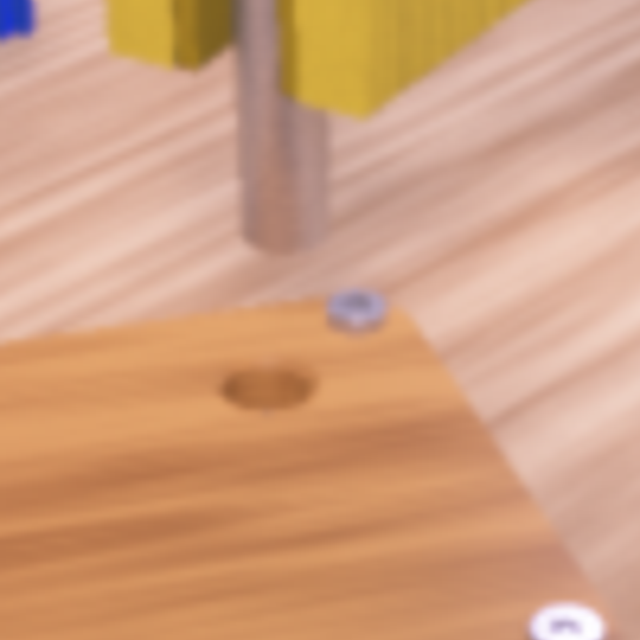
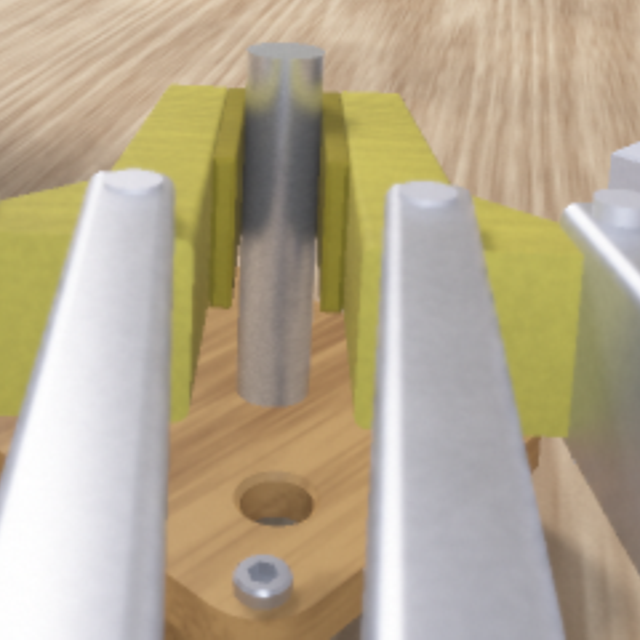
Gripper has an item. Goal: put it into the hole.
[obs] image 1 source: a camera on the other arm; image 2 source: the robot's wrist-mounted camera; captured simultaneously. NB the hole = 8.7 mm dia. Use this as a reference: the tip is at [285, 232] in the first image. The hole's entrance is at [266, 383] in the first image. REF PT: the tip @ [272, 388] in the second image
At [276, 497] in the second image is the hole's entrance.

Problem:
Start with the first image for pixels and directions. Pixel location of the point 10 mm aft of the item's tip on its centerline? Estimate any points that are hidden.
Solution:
[282, 134]
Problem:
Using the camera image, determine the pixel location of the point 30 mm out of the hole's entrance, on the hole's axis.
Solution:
[264, 90]
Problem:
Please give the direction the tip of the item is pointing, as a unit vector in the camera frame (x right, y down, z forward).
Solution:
[0.00, 0.76, 0.65]
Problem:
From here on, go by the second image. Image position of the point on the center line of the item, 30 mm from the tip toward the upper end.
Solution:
[282, 130]
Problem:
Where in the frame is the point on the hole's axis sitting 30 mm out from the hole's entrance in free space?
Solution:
[284, 259]
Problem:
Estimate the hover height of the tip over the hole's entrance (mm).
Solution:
15.3 mm
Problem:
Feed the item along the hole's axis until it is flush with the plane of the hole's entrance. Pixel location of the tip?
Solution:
[268, 508]
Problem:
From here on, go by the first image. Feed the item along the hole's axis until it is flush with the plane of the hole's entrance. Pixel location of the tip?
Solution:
[285, 376]
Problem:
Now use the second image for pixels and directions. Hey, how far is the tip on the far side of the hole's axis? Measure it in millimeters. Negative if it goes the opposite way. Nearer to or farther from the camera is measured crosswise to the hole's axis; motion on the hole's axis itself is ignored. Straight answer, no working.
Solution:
-2.1
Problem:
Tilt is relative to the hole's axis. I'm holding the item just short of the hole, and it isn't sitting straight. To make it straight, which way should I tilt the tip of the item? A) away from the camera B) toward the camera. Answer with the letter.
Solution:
A
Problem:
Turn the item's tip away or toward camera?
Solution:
away
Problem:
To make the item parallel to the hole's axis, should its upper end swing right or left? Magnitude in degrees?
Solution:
0°
